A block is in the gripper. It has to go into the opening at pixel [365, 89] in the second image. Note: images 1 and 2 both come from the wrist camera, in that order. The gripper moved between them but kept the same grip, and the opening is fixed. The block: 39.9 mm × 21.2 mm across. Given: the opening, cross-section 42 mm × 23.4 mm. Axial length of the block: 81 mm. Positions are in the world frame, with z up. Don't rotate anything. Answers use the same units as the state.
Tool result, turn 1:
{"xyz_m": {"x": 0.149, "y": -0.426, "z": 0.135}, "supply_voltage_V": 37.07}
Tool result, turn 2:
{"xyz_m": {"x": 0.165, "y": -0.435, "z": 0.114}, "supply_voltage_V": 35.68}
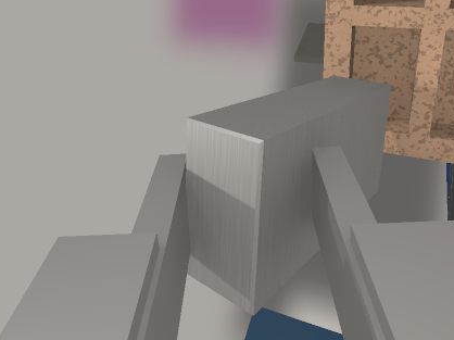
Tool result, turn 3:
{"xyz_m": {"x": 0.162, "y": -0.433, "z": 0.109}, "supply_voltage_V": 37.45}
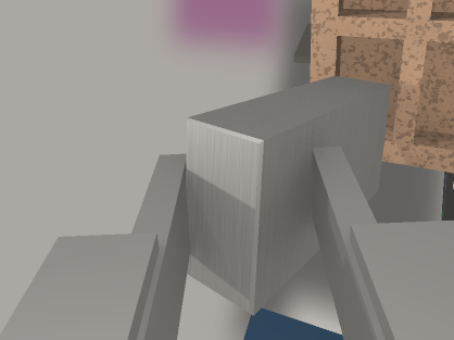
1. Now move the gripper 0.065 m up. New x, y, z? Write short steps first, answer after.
Now at {"x": 0.162, "y": -0.433, "z": 0.109}
Move by {"x": 0.000, "y": 0.000, "z": 0.065}
x: 0.162 + 0.000 = 0.162
y: -0.433 + 0.000 = -0.433
z: 0.109 + 0.065 = 0.174
Answer: {"x": 0.162, "y": -0.433, "z": 0.174}

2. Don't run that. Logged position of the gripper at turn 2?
{"x": 0.165, "y": -0.435, "z": 0.114}

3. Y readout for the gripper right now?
-0.433
